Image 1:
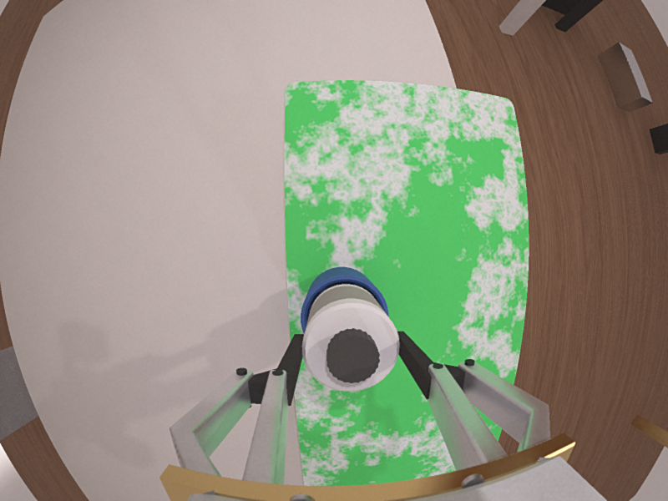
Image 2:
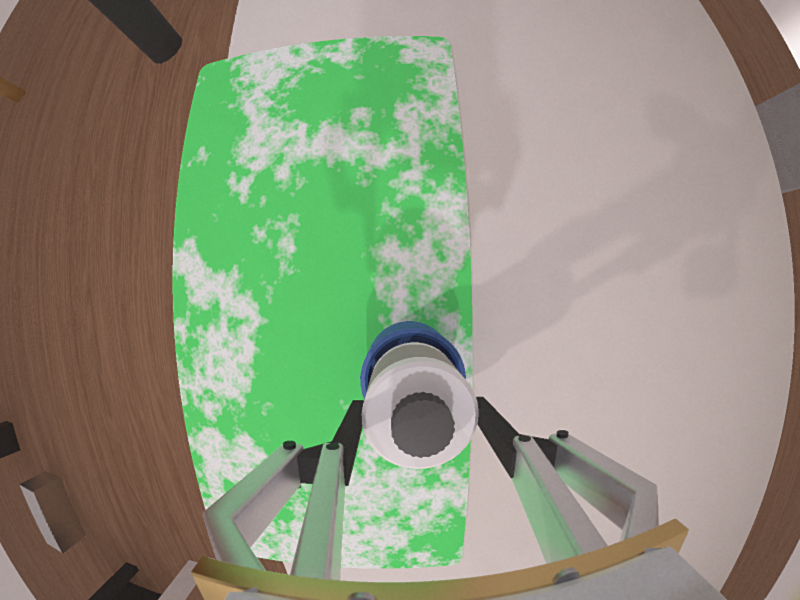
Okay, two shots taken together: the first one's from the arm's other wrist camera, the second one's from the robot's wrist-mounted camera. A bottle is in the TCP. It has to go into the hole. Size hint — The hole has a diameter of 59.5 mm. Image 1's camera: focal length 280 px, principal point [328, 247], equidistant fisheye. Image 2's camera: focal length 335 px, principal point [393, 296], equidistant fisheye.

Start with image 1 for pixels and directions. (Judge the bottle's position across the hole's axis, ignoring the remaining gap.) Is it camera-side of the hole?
Yes.

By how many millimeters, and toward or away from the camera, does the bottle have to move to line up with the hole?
1.2 mm away from the camera.
